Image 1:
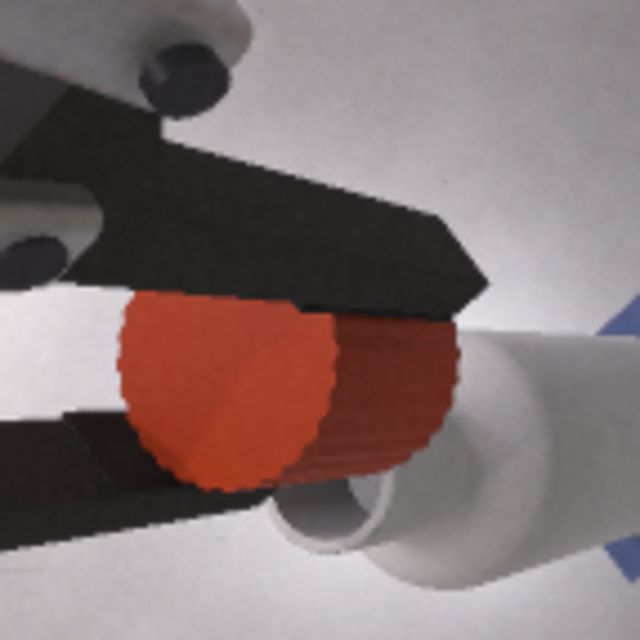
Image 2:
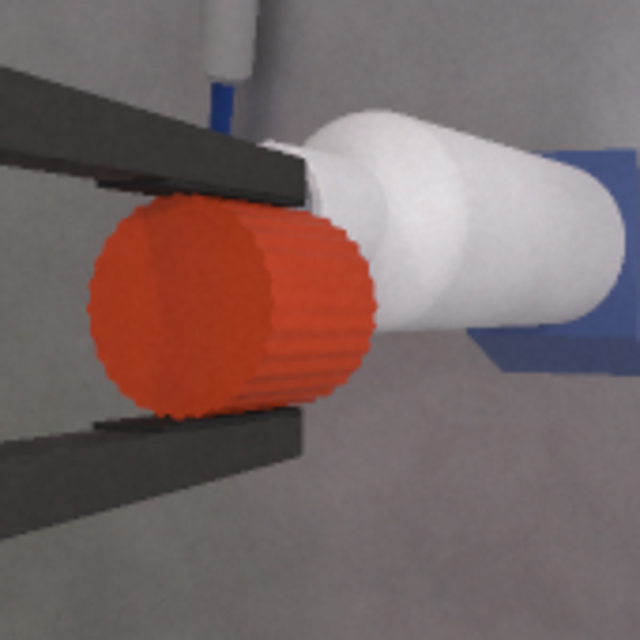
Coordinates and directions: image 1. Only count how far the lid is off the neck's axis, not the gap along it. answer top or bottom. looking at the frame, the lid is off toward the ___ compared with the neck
top
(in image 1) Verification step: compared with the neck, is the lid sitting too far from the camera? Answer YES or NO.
NO
